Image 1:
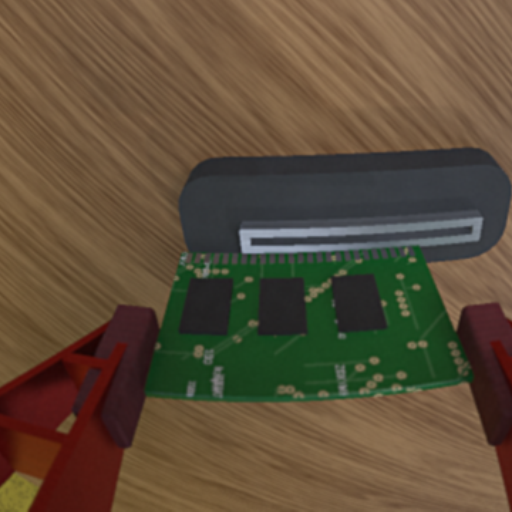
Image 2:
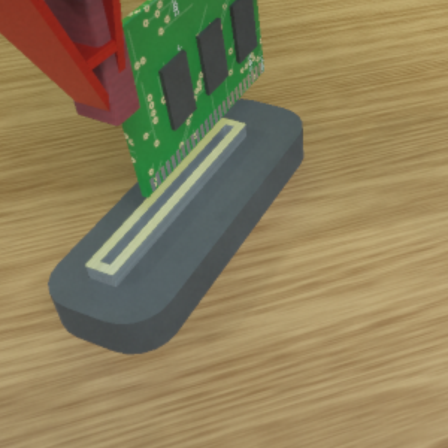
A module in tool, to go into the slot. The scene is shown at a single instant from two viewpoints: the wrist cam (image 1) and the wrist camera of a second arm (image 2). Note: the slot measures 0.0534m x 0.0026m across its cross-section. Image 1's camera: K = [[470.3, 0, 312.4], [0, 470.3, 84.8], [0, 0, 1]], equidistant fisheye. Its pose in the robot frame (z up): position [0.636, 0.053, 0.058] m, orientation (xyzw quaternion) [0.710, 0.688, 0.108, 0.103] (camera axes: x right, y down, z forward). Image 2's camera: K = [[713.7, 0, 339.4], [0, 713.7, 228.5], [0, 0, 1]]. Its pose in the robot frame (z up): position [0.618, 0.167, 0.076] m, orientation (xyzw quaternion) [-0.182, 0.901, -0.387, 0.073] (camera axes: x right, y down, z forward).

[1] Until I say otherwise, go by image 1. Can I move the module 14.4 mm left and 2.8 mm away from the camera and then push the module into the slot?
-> No. That move goes the wrong way. Swing the module's tail end 3° left, pivoting on its leading end. Shift the module 14.4 mm right and 2.8 mm away from the camera. Then guide it straight in.
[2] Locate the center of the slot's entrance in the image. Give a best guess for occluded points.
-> (364, 238)
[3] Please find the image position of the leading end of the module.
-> (301, 254)
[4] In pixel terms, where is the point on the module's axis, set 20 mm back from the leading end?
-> (305, 318)
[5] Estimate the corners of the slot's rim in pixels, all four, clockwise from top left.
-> (249, 237), (473, 225), (471, 234), (250, 246)
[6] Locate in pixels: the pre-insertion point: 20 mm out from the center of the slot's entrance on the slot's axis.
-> (374, 295)
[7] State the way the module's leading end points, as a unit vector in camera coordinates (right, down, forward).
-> [-0.06, -0.29, 0.95]
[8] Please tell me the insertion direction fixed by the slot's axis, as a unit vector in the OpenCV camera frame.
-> [-0.01, -0.30, 0.96]
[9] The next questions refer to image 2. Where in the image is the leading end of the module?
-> (209, 128)
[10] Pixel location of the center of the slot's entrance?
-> (174, 186)
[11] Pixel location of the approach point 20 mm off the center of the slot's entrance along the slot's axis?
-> (160, 115)
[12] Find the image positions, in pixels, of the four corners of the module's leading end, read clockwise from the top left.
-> (258, 71), (263, 72), (150, 196), (144, 194)
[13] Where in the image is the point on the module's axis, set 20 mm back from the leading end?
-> (196, 55)
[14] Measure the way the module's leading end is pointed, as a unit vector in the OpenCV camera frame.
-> [0.01, 0.69, 0.72]
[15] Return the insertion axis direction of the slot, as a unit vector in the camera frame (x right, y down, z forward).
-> [-0.01, 0.72, 0.69]
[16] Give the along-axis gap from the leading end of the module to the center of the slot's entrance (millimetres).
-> 7.6
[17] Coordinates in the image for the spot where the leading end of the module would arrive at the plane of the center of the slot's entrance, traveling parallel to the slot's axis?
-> (213, 153)
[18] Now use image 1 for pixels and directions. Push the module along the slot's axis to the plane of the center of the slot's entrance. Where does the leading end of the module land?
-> (301, 234)
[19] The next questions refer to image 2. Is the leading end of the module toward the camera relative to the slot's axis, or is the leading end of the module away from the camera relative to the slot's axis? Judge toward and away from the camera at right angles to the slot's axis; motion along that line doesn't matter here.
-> Away
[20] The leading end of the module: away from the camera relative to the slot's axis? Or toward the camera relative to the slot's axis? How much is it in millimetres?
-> 10.5 mm away
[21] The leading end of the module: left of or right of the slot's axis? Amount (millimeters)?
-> 10.3 mm right
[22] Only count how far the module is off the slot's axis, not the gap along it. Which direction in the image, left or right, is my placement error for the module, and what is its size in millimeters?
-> Right, 10.3 mm
